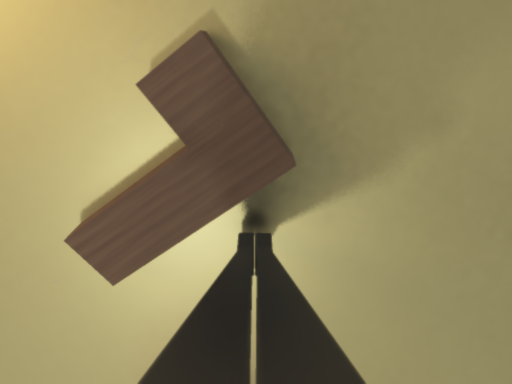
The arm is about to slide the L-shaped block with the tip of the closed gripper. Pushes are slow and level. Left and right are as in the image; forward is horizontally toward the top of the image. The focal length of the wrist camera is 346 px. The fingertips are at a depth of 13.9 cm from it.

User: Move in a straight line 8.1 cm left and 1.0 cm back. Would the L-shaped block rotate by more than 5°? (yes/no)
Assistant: yes
